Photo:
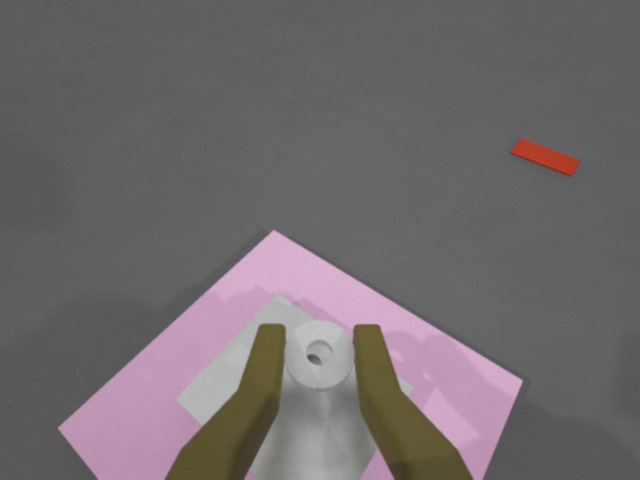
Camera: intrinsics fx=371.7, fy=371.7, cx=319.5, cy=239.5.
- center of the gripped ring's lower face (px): (319, 357)
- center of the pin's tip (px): (310, 363)
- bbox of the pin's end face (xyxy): [302, 355, 319, 372]
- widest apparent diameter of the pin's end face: 17 px
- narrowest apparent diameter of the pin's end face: 17 px
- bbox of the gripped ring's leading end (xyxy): [285, 325, 353, 392]
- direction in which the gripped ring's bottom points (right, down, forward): [0.00, 0.63, 0.78]
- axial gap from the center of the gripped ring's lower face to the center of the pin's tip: 7 mm
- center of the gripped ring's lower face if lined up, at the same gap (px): (309, 356)
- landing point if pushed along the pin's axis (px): (319, 363)
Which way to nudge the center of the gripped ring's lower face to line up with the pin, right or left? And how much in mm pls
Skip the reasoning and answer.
left, 3 mm
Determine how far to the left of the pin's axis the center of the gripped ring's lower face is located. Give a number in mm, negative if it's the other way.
-3
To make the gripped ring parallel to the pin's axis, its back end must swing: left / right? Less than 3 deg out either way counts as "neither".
neither
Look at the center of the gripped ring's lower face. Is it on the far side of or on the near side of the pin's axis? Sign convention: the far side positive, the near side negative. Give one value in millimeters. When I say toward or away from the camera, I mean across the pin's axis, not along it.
0
